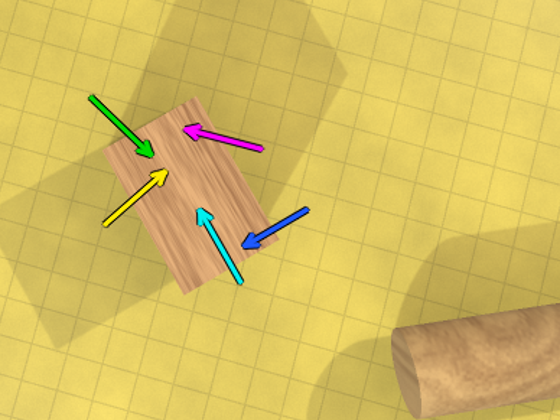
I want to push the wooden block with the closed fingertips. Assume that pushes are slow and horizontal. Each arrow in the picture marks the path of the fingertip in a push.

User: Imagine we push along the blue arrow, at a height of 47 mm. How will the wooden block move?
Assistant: It slides, and turns clockwise by about 20° (seen from above).
